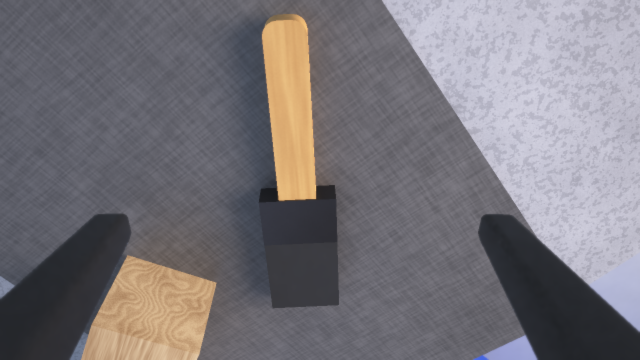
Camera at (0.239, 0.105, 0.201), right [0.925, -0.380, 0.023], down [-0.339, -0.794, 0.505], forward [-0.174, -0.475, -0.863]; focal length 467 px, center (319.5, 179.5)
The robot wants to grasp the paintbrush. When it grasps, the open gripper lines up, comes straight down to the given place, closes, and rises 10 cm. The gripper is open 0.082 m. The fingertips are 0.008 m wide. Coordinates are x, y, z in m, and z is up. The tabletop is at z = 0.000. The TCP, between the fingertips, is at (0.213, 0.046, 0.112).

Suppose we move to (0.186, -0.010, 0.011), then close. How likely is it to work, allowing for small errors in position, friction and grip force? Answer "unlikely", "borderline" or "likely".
borderline

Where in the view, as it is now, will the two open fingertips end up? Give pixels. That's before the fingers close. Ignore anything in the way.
(216, 207) and (384, 207)

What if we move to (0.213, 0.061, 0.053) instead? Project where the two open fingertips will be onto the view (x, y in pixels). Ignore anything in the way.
(162, 83) and (413, 86)

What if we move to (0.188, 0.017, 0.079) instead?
(146, 256) and (392, 256)

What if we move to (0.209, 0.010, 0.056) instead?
(223, 212) and (441, 212)
